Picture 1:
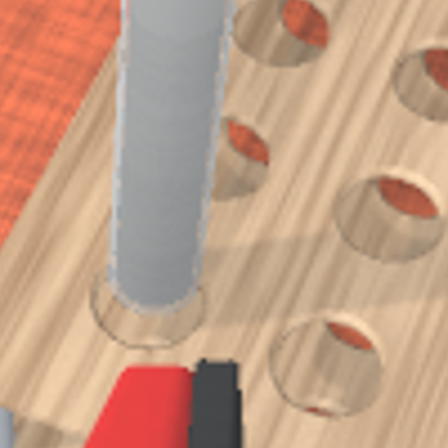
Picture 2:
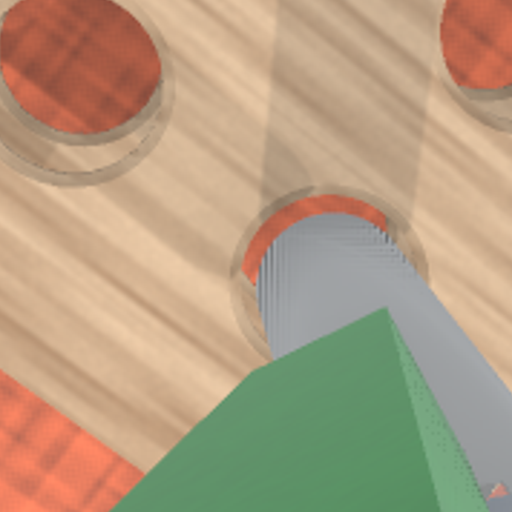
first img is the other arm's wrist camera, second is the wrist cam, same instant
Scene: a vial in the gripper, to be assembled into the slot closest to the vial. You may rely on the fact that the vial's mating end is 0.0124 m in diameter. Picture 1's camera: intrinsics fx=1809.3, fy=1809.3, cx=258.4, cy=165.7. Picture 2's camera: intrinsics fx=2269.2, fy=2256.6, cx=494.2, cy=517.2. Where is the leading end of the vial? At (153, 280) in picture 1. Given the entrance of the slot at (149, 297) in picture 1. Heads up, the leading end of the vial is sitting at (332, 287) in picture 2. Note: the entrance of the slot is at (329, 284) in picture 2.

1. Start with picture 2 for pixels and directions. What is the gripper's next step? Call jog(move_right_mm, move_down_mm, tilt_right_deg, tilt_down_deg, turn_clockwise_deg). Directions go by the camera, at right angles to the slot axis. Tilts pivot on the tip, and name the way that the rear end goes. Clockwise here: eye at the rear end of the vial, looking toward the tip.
jog(0.1, 0.5, 0, 2, 0)
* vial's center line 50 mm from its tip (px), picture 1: (174, 51)
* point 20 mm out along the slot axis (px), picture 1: (151, 218)
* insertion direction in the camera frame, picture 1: [-0.06, 0.57, 0.82]
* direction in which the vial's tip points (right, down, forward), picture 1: [-0.09, 0.57, 0.82]
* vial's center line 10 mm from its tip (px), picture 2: (342, 307)
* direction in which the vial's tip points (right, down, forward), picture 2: [-0.15, -0.25, 0.96]
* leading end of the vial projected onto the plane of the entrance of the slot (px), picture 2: (328, 278)
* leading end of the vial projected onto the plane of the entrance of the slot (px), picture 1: (153, 296)

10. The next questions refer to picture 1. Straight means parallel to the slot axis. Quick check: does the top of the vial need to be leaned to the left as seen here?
Yes.

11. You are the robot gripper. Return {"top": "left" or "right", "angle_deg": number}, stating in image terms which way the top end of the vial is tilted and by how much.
{"top": "right", "angle_deg": 2}
